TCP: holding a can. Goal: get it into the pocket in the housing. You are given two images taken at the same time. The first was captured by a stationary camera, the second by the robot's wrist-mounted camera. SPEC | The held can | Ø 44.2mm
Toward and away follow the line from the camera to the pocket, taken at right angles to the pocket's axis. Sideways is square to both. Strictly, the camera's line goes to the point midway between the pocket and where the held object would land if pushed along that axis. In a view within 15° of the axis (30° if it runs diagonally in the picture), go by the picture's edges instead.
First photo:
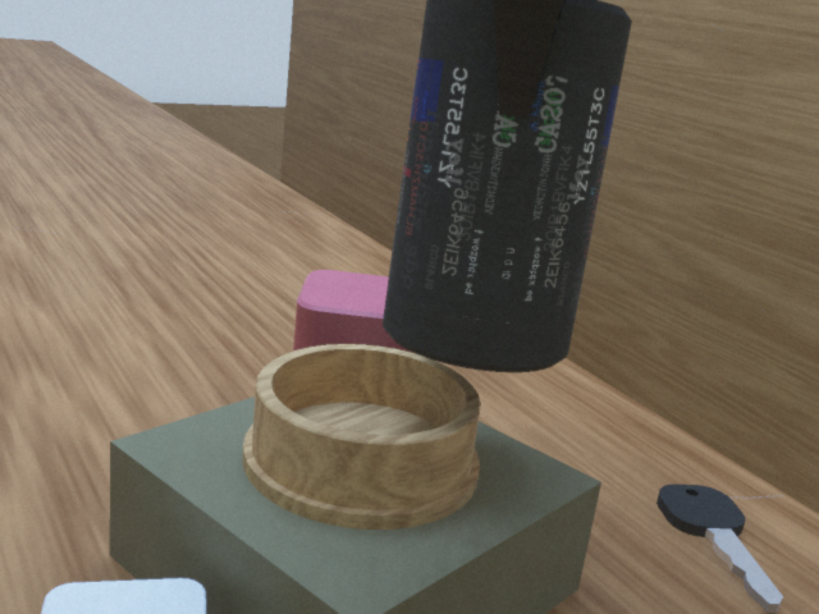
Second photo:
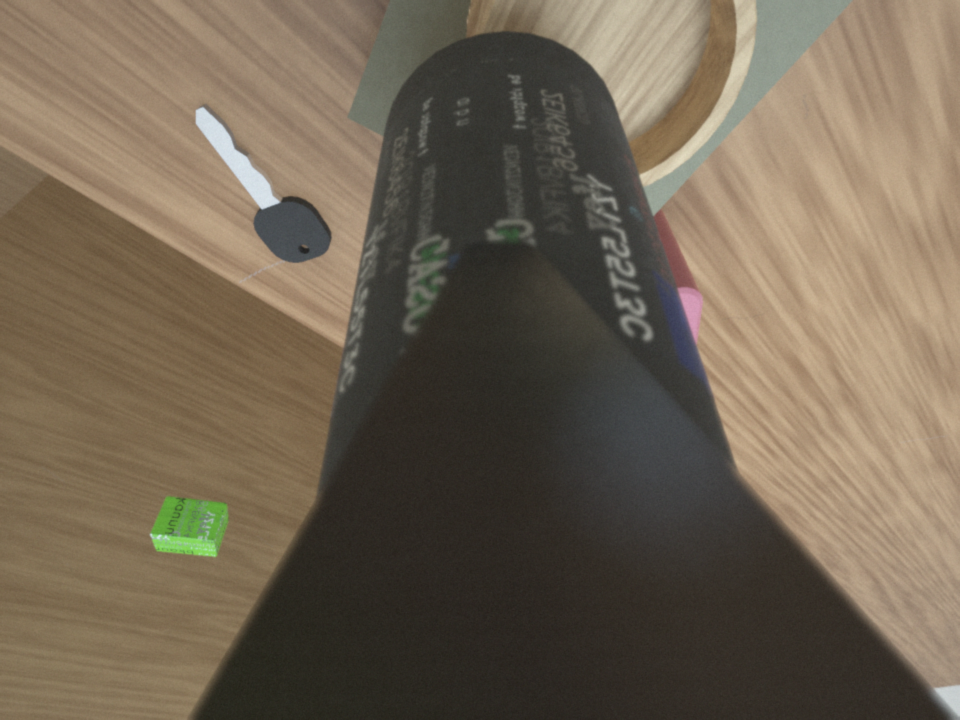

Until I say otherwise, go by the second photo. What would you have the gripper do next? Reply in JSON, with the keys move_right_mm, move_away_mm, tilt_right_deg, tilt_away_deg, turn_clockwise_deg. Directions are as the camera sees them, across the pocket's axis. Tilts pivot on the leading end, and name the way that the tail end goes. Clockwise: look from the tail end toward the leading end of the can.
{"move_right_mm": 23.7, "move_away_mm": -1.2, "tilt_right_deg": 2, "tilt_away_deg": -5, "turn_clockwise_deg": 0}
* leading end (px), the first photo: (473, 343)
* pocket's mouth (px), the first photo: (369, 387)
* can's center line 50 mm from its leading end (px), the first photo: (508, 131)
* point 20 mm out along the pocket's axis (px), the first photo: (378, 308)
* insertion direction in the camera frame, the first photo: [-0.12, 0.93, 0.34]
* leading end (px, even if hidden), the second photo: (501, 154)
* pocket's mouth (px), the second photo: (611, 76)
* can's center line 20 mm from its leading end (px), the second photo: (505, 220)
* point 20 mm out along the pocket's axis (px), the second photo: (633, 120)
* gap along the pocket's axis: 12 mm
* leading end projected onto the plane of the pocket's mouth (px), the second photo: (498, 126)
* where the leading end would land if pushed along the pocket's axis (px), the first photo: (466, 390)
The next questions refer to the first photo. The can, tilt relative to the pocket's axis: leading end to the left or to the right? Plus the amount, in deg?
left, 1°
